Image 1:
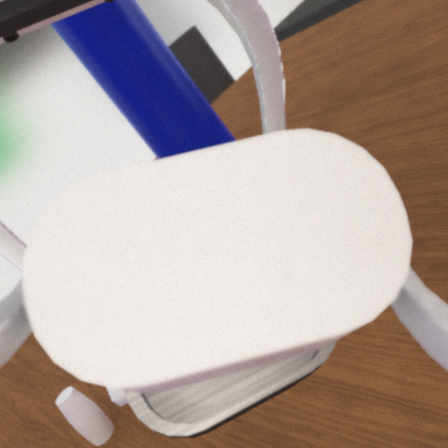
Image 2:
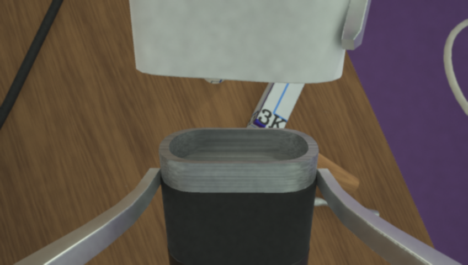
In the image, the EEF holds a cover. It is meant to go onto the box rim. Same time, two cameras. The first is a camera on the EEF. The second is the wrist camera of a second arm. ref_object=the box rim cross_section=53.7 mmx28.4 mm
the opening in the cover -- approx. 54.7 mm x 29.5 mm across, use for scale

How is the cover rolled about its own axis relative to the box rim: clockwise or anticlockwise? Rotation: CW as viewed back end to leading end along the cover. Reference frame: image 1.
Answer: Clockwise
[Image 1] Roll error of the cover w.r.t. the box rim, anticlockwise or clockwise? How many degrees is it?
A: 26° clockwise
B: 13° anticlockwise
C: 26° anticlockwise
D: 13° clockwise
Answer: D
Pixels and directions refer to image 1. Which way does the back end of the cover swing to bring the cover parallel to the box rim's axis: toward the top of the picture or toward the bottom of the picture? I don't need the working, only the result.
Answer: Up
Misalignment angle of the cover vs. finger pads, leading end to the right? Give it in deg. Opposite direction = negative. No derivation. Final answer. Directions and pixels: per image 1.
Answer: 0
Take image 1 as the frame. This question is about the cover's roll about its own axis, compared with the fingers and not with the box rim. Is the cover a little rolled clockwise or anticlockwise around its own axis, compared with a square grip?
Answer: Anticlockwise
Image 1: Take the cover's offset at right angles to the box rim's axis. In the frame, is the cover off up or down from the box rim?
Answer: up
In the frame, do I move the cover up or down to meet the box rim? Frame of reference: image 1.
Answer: down
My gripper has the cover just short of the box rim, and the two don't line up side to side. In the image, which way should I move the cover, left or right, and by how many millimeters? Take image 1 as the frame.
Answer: Right, 2.7 mm
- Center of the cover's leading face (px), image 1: (218, 288)
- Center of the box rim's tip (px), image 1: (230, 342)
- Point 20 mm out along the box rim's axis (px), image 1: (231, 329)
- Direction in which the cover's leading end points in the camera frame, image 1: [0.01, 0.34, 0.94]
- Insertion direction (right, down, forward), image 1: [0.01, 0.37, 0.93]
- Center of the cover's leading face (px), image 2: (236, 68)
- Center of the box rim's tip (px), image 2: (238, 143)
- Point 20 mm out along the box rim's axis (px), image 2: (238, 86)
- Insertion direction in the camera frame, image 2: [0.00, 0.92, 0.39]
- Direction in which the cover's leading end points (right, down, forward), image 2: [-0.01, 0.93, 0.36]
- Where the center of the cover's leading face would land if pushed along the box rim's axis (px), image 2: (236, 152)
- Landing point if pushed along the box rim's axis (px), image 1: (218, 313)
